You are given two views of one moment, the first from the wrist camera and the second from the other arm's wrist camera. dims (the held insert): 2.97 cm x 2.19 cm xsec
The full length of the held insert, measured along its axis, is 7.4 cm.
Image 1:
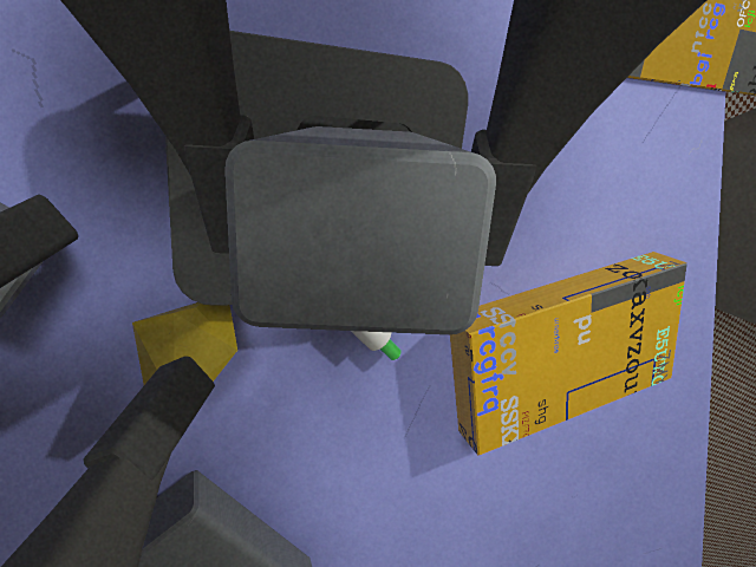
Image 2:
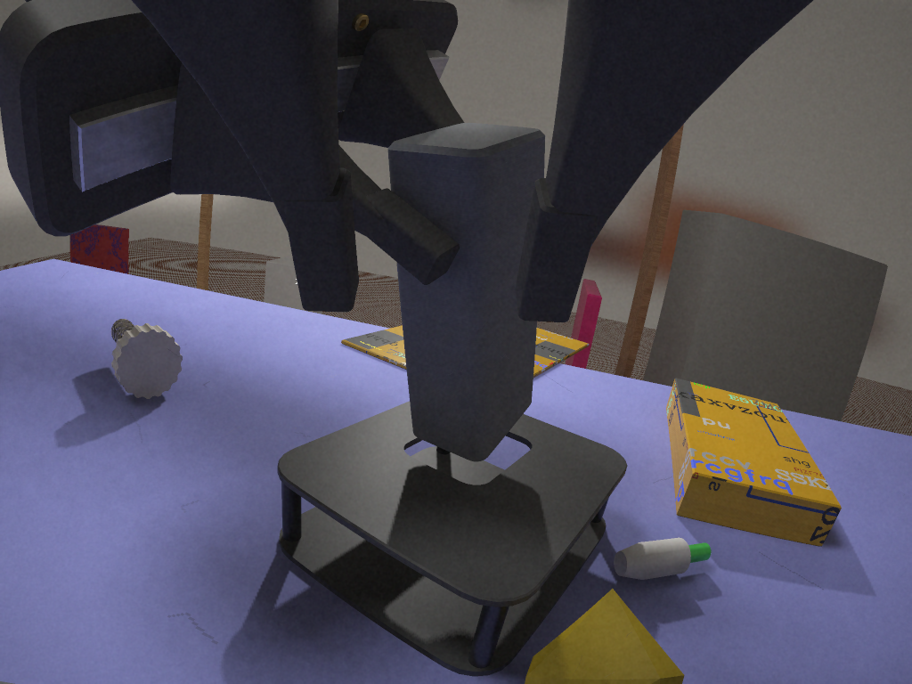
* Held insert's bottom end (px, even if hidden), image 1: (362, 173)
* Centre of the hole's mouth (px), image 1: (356, 168)
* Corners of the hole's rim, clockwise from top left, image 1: (296, 113), (416, 124), (406, 216), (293, 213)
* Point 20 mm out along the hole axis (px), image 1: (380, 179)
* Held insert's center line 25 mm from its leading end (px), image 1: (361, 186)
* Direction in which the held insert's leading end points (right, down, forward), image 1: [-0.02, -0.34, 0.94]
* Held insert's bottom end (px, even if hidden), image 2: (474, 419)
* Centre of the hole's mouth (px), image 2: (470, 446)
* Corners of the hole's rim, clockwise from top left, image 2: (395, 448), (464, 413), (538, 443), (478, 490)
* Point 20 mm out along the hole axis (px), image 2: (483, 380)
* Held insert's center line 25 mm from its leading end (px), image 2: (473, 340)
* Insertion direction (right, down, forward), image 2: [-0.15, 0.94, 0.30]
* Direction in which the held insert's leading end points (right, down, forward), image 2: [0.03, 0.84, 0.54]
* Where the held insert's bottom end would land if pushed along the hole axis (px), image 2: (468, 448)
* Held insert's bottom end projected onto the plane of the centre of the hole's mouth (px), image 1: (352, 168)
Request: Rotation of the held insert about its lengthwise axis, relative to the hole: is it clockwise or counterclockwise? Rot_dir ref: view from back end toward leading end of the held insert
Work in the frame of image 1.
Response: Counterclockwise
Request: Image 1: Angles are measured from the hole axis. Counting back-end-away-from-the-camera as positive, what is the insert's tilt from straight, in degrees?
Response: -17 degrees
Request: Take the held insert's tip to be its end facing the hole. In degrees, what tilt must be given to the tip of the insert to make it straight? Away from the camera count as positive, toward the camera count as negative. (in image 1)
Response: -17°
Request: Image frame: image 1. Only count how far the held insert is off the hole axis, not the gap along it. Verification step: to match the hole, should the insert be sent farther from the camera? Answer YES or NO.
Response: YES
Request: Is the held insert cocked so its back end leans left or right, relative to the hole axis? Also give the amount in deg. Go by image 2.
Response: Left, 8°
